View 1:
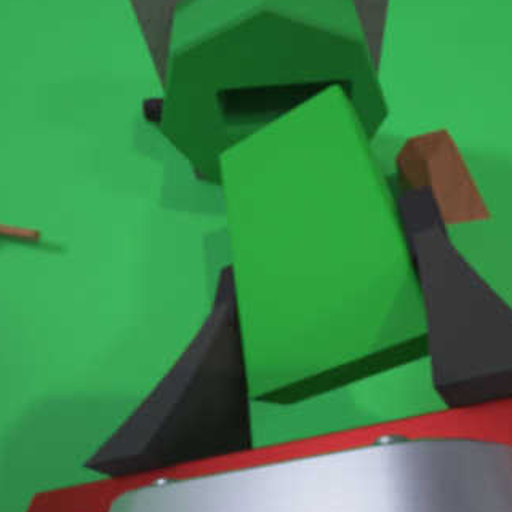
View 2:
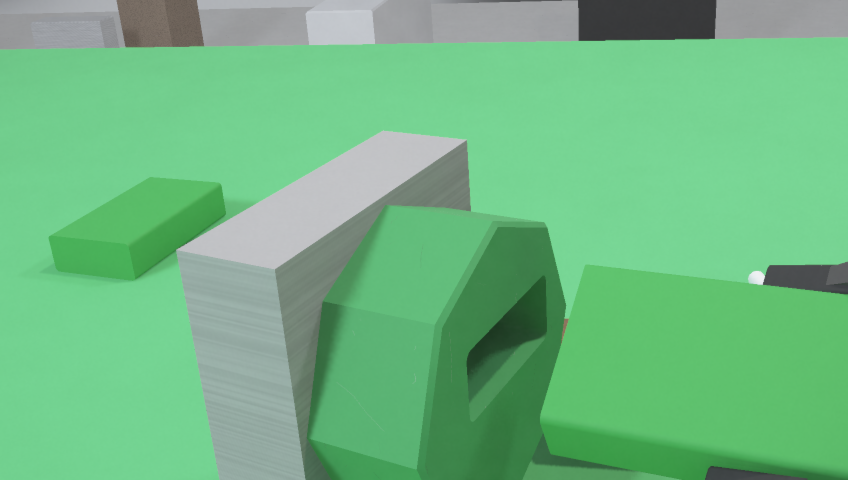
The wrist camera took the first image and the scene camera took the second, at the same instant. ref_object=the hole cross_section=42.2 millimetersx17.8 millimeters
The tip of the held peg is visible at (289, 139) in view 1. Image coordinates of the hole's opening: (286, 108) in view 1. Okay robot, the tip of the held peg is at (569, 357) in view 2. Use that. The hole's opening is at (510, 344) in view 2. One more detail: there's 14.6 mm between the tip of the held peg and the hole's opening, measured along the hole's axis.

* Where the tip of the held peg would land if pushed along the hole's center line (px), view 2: (509, 344)
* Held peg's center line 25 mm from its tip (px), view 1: (306, 202)
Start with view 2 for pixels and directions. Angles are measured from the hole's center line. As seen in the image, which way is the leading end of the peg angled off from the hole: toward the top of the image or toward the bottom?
bottom
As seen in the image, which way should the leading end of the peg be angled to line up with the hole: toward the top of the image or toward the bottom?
top
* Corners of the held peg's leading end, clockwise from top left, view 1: (216, 156), (337, 82), (361, 122), (250, 185)
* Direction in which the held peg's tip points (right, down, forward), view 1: [-0.21, -0.81, 0.54]
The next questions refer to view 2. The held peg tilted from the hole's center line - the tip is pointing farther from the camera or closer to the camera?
Closer
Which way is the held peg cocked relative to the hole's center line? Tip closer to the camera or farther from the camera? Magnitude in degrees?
5° closer
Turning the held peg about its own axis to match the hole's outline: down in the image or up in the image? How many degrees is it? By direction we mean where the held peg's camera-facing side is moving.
28° up
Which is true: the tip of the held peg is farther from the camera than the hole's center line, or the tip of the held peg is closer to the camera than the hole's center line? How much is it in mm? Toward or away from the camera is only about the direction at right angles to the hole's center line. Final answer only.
0.3 mm closer
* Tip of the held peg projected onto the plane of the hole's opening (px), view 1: (285, 107)
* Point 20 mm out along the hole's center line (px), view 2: (592, 362)
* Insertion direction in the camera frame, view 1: [-0.11, -0.83, 0.55]
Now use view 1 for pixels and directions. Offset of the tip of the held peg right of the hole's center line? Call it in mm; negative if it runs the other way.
-0.2
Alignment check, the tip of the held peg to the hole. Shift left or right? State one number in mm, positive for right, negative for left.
0.2
